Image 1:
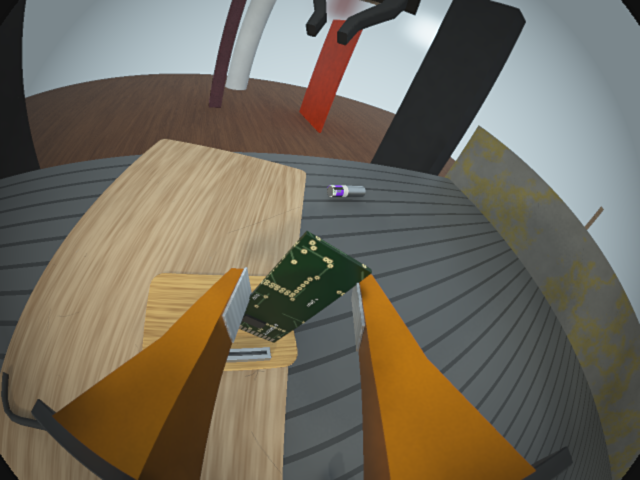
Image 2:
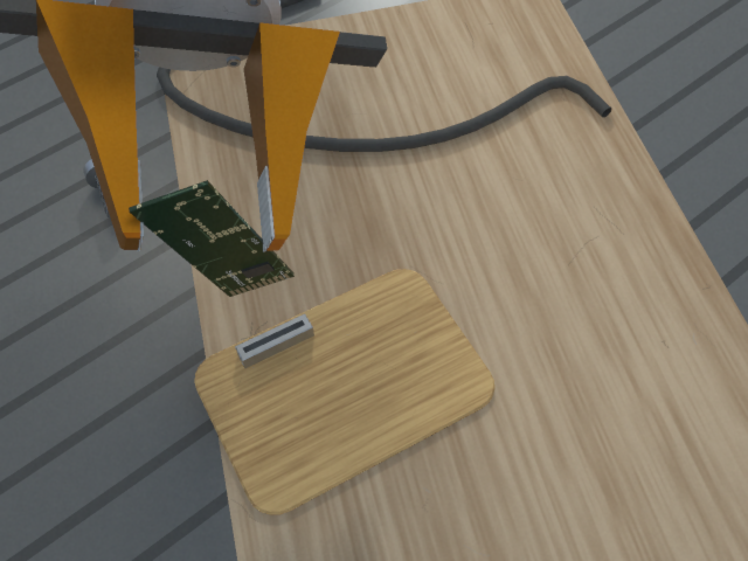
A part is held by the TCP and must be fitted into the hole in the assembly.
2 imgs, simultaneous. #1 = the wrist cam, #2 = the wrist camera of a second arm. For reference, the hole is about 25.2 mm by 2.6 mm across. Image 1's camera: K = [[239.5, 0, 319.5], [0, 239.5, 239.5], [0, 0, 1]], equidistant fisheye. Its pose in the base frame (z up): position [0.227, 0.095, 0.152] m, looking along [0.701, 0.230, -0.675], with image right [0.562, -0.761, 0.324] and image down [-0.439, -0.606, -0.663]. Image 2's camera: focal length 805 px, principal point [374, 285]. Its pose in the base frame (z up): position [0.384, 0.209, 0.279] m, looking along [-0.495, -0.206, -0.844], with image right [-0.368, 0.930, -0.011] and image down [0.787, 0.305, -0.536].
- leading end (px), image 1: [251, 332]
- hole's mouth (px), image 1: [246, 353]
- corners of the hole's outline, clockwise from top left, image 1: [225, 352], [266, 350], [267, 354], [225, 356]
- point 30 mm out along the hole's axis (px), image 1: [250, 337]
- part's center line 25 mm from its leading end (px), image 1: [276, 310]
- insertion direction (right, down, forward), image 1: [-0.32, 0.66, 0.68]
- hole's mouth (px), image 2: [274, 336]
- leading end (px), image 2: [261, 285]
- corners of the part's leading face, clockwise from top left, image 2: [229, 293], [293, 272], [294, 276], [229, 297]
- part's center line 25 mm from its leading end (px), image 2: [229, 254]
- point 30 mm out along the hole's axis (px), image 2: [264, 295]
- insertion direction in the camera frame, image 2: [0.01, 0.54, 0.84]
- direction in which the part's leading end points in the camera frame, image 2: [0.29, 0.39, 0.88]
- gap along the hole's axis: 36.7 mm
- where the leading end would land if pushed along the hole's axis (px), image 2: [274, 336]
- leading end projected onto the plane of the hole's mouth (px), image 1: [246, 353]

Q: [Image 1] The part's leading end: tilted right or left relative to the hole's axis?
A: left

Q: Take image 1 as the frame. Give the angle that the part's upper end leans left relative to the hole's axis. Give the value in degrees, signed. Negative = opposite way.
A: -17

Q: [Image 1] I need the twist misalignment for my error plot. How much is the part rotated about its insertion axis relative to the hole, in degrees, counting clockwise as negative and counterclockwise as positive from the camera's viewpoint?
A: -19°

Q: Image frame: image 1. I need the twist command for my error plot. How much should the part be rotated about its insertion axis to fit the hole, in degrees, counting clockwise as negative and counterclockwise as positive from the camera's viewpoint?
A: 19°

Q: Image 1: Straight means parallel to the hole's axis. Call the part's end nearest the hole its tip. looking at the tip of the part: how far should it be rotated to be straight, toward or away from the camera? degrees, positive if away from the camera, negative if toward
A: +6°

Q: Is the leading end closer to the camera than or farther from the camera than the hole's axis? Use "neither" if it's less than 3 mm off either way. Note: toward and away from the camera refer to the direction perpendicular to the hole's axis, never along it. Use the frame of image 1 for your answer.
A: neither
